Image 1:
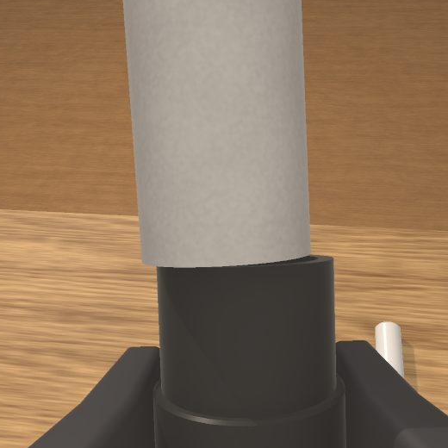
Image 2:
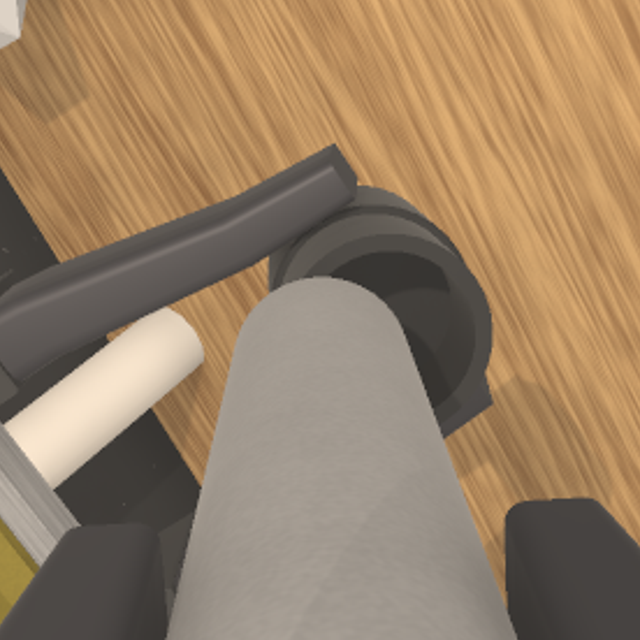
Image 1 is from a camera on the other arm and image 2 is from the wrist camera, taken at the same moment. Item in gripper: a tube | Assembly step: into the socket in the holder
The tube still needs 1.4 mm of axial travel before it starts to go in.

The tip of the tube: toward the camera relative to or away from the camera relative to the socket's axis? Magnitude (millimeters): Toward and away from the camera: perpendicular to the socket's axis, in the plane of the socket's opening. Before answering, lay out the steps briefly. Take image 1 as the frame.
Image 1: tip at (226, 256), socket at (244, 259)
Image 2: tip at (321, 363), socket at (388, 338)
Let g be the gap along the axis, d the offset away from image 1's camera, and s the offset to the right in image 1
s ≈ -3.0 mm
In image 1 it looks 0.6 mm out along the axis: 1.0 g + 0.07 d = 0.6
In image 2 it looks -10.6 mm across the axis (right is positive): 0.99 d + 0.15 s = -10.6
Solving: g = 1.3 mm, d = -10.3 mm
Answer: toward, 10.3 mm
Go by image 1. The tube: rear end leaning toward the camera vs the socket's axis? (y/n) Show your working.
If it were straight, the tube would be seen about 87° from end-on
It's seen about 84° from end-on
Its rear end leans 87 - 84 = 3° toward the camera, so its tip points away from the camera
Answer: yes
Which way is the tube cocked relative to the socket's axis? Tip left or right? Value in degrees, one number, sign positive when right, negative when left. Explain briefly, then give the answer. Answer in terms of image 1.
Tip at (226, 256)
30 mm back along its center line: (216, 60)
If it were straight, that would be at (220, 62)
The difference has a component of 4.3 px left
At about 6.51 px/mm, that's 4.3 / 6.51 = 0.7 mm
Its rear end leans asin(0.7 / 30) = 1° that way, so its tip points right
Answer: 1
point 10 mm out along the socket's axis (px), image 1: (243, 204)
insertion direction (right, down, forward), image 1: [0.03, 1.00, 0.05]
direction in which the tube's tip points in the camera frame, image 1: [0.05, 1.00, 0.08]
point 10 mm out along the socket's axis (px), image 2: (396, 354)
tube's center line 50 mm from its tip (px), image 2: (328, 487)
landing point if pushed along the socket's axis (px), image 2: (320, 361)
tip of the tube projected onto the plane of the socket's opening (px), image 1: (227, 264)
